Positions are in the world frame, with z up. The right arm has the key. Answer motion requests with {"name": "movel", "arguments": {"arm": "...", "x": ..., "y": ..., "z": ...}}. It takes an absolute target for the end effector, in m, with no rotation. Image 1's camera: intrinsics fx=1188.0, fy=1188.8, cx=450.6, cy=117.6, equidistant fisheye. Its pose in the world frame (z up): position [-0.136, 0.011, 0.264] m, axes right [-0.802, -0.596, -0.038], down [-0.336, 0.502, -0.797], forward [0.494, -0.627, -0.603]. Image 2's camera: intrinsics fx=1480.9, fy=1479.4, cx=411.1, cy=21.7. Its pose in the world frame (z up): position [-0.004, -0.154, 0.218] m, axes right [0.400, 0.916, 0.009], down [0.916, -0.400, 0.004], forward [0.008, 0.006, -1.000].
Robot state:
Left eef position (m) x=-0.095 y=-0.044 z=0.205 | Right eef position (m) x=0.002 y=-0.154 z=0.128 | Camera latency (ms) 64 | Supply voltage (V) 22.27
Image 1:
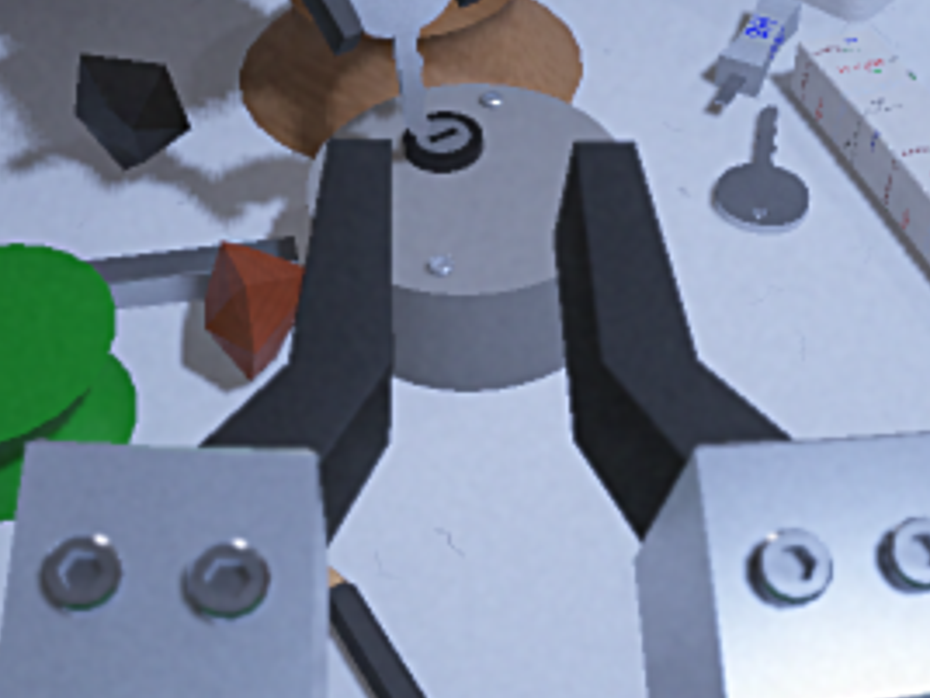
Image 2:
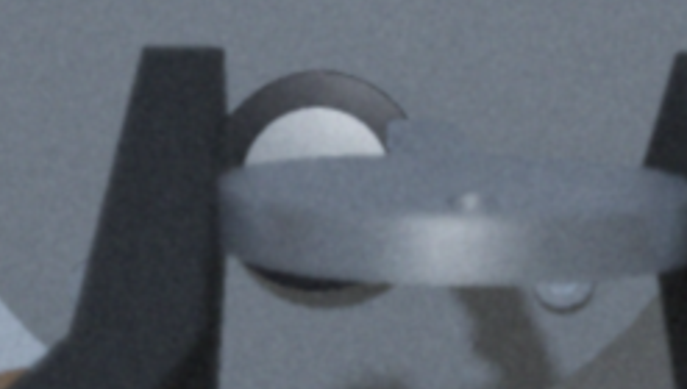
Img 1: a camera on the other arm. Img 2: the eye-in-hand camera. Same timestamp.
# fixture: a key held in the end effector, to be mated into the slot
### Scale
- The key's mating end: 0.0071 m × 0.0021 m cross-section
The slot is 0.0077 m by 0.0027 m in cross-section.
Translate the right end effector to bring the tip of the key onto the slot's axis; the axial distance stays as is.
{"name": "movel", "arguments": {"arm": "right", "x": 0.003, "y": -0.164, "z": 0.128}}

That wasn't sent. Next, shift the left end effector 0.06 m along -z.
{"name": "movel", "arguments": {"arm": "left", "x": -0.095, "y": -0.044, "z": 0.145}}
